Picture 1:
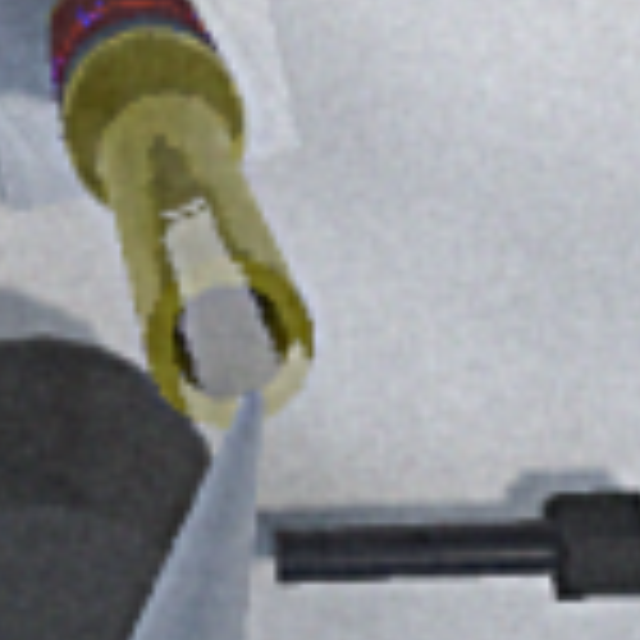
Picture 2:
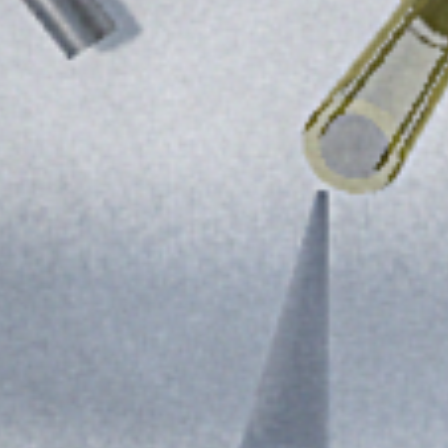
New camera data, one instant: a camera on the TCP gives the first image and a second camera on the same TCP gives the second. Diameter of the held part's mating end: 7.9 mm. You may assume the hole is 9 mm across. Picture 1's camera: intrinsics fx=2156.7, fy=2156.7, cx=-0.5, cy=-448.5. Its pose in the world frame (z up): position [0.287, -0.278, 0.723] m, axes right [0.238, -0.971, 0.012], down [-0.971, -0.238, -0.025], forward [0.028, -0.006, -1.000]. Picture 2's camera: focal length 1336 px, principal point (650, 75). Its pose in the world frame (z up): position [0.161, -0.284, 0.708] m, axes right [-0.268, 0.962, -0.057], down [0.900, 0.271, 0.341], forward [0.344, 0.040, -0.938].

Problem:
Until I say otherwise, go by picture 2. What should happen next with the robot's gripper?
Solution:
Swing the held part's rear end 13 deg left, pivoting on its tip. Then slide it straight in.
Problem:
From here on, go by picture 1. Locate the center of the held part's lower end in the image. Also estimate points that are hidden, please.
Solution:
(253, 401)
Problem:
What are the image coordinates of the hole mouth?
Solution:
(229, 342)
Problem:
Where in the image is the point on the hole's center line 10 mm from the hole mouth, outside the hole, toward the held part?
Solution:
(246, 389)
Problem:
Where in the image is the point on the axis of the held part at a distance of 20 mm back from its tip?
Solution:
(223, 517)
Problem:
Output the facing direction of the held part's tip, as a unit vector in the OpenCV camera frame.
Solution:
[0.21, 0.03, 0.98]
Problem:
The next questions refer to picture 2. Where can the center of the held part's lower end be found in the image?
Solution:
(322, 196)
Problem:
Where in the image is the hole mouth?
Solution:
(353, 146)
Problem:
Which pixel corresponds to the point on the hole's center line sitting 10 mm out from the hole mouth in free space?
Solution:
(331, 179)
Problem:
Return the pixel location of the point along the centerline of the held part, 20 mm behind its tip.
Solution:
(310, 280)
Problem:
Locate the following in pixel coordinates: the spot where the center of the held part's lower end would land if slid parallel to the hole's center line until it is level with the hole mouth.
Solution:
(353, 149)
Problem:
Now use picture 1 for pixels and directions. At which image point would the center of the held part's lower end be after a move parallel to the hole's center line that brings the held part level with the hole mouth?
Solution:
(230, 336)
